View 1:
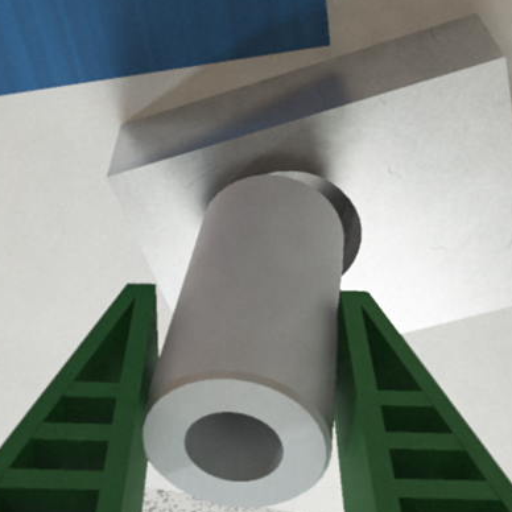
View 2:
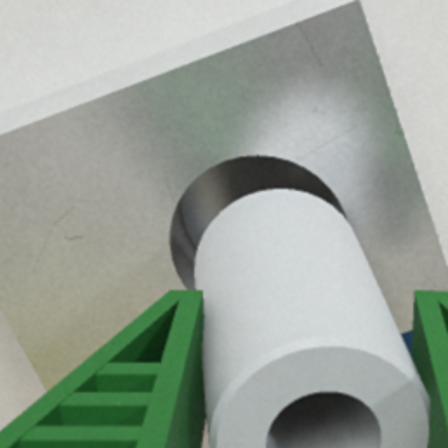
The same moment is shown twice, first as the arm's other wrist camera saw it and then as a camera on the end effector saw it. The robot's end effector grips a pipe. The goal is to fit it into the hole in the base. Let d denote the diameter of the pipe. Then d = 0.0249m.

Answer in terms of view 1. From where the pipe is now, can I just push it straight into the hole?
Not yet. Swing the pipe's rear end 7° right, pivoting on its leading end. Shift the pipe 2.6 mm right and 2.9 mm farther from the camera. Then guide it straight in.
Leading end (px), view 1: [271, 239]
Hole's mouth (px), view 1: [286, 239]
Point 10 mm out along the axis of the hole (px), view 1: [288, 271]
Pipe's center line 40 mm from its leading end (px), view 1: [243, 396]
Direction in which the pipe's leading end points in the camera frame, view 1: [0.12, -0.62, 0.78]
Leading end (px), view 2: [279, 270]
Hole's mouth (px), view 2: [260, 244]
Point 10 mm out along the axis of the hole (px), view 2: [257, 269]
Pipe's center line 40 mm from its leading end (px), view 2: [313, 400]
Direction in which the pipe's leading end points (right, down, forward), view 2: [-0.15, -0.49, 0.86]
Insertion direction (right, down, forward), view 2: [-0.03, -0.49, 0.87]
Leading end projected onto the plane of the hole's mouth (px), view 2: [279, 260]
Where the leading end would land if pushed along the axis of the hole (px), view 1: [271, 226]
